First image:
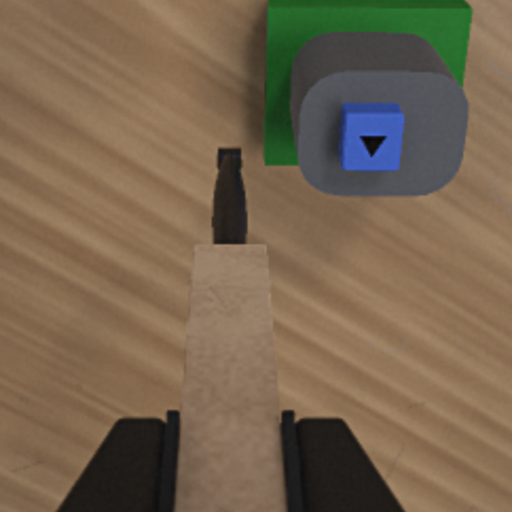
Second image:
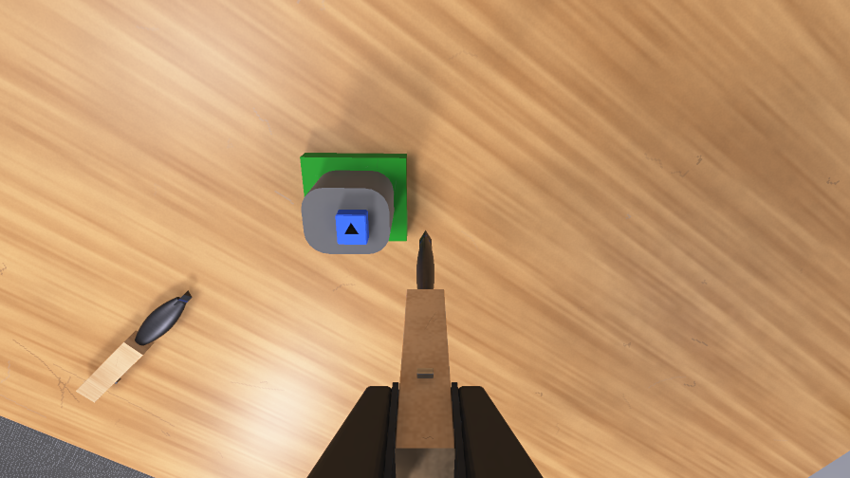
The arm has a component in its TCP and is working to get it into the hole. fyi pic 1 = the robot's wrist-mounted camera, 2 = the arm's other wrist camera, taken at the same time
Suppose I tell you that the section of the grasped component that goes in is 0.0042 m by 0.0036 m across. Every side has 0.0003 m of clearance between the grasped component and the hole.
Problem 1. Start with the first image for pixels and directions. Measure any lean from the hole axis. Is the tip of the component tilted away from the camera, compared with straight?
Yes

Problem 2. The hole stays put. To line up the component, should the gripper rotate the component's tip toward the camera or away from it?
Rotate the tip 2° toward the camera.

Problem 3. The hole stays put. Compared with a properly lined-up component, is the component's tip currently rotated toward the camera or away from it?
The tip is rotated 2° away from the camera.

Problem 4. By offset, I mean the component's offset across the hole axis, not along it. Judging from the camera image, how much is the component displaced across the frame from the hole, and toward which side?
25.4 mm toward the left

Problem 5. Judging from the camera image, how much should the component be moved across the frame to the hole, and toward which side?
25.4 mm toward the right

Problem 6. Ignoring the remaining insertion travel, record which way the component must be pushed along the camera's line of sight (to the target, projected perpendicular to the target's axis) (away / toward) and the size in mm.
Away, 5.2 mm
